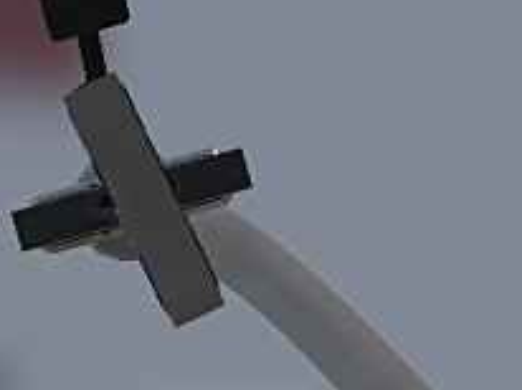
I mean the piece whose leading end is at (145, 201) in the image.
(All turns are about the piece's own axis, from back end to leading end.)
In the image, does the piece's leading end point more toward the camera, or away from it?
Toward
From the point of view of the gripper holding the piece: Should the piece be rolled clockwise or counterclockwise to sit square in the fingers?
Counterclockwise
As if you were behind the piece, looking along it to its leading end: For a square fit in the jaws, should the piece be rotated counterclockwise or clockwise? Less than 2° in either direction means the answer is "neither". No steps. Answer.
Counterclockwise
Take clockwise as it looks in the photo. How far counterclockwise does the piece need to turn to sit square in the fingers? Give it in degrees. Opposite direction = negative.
-11
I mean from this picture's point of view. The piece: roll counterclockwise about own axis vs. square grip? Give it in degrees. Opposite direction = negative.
11
